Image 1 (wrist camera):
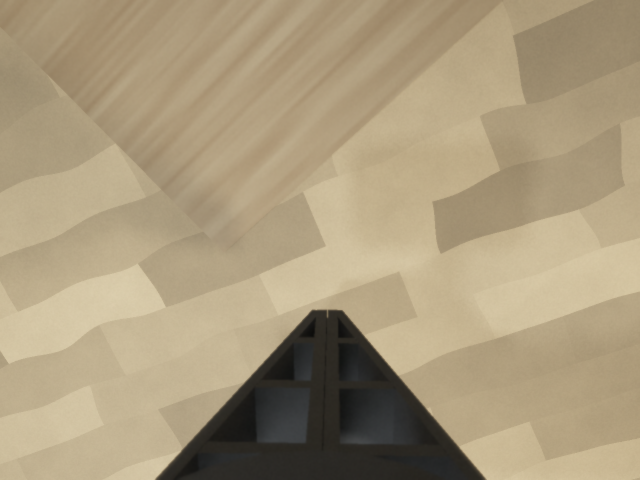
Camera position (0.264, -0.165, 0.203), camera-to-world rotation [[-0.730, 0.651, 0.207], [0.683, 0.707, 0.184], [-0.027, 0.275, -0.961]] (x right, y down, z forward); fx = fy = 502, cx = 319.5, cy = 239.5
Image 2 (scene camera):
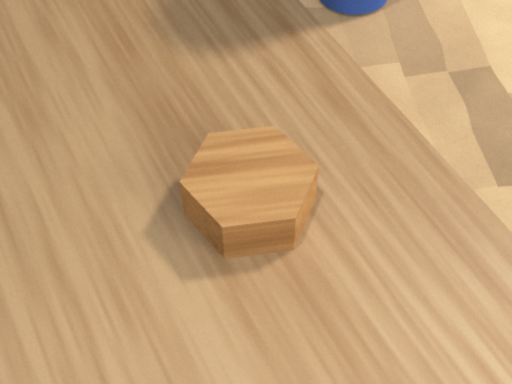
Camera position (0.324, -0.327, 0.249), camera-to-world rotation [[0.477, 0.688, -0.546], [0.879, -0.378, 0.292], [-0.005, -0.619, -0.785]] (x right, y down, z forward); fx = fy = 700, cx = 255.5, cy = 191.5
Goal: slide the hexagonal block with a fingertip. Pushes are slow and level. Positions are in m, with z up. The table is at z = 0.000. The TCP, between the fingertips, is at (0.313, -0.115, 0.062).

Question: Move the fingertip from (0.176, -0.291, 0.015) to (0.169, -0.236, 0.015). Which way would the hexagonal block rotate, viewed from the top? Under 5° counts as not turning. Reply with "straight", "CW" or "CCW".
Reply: CCW

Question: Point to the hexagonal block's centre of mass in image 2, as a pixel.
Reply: (250, 190)
